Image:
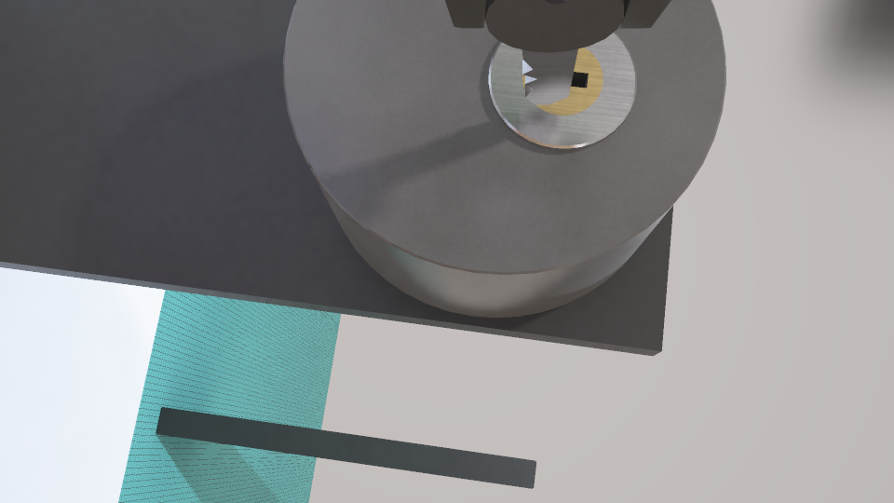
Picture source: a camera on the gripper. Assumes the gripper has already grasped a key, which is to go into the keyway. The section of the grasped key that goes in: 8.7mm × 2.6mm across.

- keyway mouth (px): (562, 77)
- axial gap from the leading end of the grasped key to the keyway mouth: 4 mm

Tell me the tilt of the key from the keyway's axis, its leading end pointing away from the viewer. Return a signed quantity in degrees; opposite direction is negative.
-1

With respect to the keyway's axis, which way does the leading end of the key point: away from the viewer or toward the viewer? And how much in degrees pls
toward, 1°

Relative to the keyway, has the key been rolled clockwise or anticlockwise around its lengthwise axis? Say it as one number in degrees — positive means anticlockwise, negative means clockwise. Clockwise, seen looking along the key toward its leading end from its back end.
7

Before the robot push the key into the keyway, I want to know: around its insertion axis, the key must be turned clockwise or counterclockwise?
Clockwise

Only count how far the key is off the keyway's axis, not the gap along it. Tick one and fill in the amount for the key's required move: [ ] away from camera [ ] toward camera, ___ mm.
Away from camera, 7 mm
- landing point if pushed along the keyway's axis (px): (540, 107)
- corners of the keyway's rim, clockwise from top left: (538, 67), (588, 73), (586, 88), (537, 82)
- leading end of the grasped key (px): (542, 97)
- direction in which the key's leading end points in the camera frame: [0.05, 0.26, 0.96]
